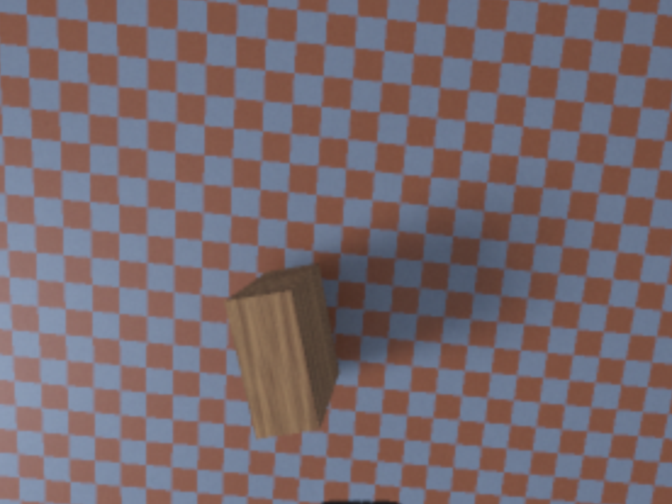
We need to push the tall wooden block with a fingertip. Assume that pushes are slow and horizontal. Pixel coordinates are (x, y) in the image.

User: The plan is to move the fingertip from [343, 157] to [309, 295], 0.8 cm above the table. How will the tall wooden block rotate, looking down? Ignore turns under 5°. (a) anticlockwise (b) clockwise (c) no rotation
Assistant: c
